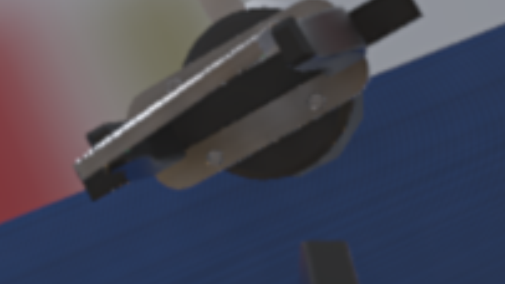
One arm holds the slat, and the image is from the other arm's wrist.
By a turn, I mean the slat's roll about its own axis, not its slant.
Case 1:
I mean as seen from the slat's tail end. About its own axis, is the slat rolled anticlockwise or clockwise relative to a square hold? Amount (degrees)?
clockwise, 5°

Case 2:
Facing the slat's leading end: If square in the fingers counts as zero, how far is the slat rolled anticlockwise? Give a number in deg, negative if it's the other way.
5

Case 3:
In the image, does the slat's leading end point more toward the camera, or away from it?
toward
